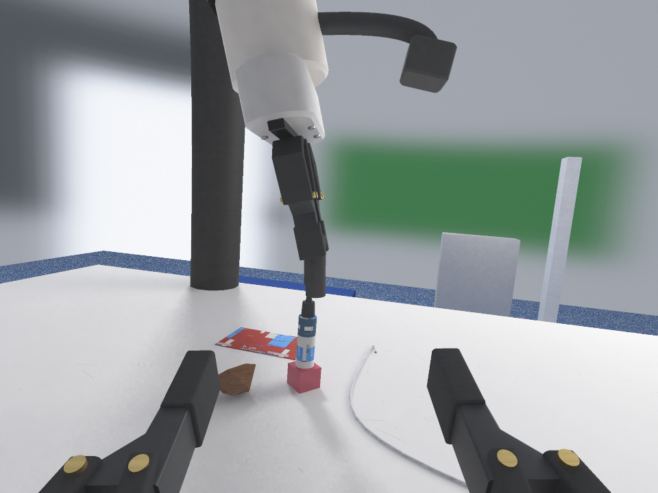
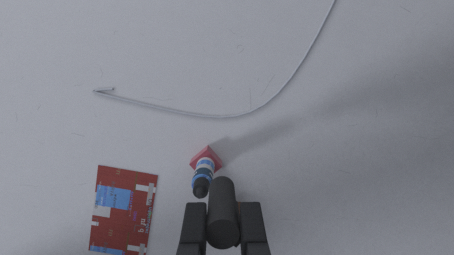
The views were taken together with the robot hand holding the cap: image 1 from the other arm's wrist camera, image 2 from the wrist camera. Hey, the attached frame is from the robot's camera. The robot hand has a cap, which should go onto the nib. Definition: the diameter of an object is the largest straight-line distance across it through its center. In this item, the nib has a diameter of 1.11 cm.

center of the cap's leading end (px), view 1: (315, 295)
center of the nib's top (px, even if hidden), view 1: (309, 292)
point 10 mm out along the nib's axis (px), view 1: (310, 280)
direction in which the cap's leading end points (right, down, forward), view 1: [-0.01, 0.99, 0.13]
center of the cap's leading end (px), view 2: (221, 187)
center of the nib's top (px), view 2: (199, 196)
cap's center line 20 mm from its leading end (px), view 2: (222, 204)
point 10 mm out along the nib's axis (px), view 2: (197, 203)
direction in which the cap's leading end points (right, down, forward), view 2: [-0.02, -0.23, 0.97]
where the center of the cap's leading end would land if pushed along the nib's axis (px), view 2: (221, 186)
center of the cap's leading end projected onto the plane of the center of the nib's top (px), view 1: (315, 297)
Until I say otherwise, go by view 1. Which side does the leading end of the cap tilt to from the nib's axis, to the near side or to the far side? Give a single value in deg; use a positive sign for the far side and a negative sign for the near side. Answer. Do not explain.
0
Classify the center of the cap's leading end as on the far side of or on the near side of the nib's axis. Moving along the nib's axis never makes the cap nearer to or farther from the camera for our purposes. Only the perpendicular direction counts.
near side
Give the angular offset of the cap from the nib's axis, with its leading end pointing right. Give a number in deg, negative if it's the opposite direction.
4
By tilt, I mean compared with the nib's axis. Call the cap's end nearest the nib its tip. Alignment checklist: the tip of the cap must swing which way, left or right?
left
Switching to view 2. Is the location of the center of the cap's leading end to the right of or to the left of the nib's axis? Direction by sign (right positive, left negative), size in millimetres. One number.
13
